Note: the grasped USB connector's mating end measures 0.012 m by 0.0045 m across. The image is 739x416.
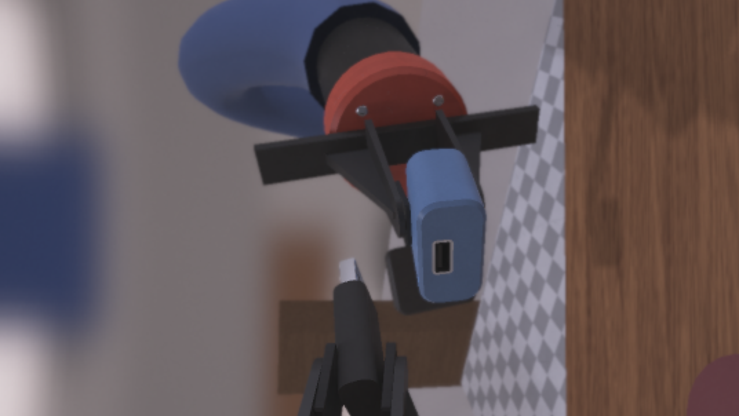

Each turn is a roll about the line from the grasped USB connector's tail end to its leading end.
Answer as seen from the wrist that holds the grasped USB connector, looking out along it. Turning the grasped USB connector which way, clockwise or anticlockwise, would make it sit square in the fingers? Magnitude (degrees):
12 degrees clockwise

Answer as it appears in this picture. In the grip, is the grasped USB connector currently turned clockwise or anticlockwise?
Anticlockwise
